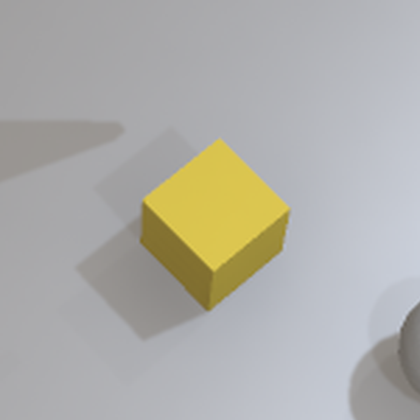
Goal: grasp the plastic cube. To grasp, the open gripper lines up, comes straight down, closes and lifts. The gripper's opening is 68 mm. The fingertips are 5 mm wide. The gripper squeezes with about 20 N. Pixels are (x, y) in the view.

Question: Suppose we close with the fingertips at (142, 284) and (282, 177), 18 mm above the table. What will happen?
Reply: It's held firmly, and lifts cleanly.
